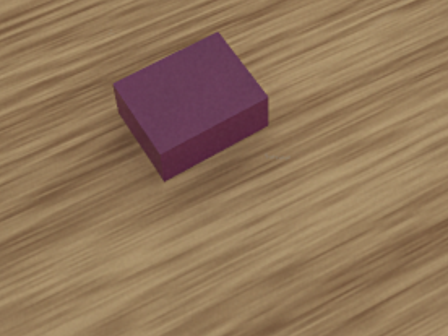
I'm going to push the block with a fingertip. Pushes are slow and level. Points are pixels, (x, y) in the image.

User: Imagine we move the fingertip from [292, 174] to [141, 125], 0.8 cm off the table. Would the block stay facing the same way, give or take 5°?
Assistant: No
